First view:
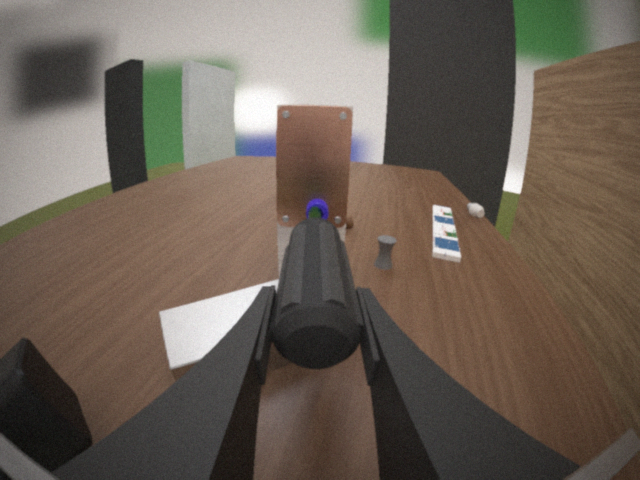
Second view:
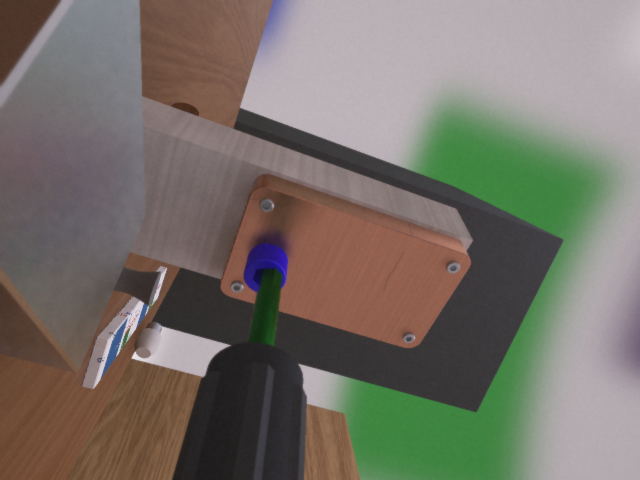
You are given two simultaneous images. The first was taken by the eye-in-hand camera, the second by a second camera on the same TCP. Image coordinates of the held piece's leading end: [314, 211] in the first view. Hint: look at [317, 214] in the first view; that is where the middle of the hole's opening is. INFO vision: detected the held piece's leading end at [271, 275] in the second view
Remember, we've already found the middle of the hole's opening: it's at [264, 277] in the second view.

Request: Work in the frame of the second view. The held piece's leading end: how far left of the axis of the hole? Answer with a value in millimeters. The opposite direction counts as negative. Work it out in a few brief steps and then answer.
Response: Leading end at [271, 275], hole at [264, 277]
Gap along the axis ≈ 0.2 mm
Pushed straight in, it lands at [271, 275]
Its miss has a component of 6.5 px right
Scale that way ≈ 3.32 px/mm
Offset = 6.5 / 3.32 = 2.0 mm
Final answer: -2.0
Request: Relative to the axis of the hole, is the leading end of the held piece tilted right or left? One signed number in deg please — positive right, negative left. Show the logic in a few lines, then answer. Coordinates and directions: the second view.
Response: Leading end at [271, 275]
50 mm back along its center line: [249, 410]
If it were straight, that would be at [251, 411]
The difference has a component of 1.8 px left
At about 4.72 px/mm, that's 1.8 / 4.72 = 0.4 mm
Its tail end leans asin(0.4 / 50) = 0° that way
Final answer: 0
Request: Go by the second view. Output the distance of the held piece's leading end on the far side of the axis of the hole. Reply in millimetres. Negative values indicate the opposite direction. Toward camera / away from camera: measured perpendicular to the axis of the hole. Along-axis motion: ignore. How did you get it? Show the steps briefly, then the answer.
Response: The second view: leading end at [271, 275], hole at [264, 277]
The first view: leading end at [314, 211], hole at [317, 214]
Let g be the gap along the axis, d the offset away from the second view's camera, and s the offset to the right in the second view
s ≈ 2.0 mm
In the second view it looks -0.9 mm out along the axis: 0.59 g + 0.81 d - 0.01 s = -0.9
In the first view it looks -1.5 mm across the axis (right is positive): 0.99 d - 0.11 s = -1.5
Solving: g = 0.3 mm, d = -1.3 mm
Final answer: -1.3
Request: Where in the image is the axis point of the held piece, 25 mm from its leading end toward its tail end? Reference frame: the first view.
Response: [314, 227]
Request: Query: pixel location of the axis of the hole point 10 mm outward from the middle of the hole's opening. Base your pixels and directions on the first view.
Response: [317, 220]
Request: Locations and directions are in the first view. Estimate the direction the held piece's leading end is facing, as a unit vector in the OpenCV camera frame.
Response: [-0.02, -0.41, 0.91]
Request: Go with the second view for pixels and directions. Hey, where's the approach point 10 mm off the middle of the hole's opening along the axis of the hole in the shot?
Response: [261, 298]
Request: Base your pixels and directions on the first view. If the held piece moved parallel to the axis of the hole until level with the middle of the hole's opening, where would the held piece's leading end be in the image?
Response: [314, 211]
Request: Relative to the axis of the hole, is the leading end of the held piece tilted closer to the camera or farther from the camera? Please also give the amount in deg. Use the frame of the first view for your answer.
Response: 0°
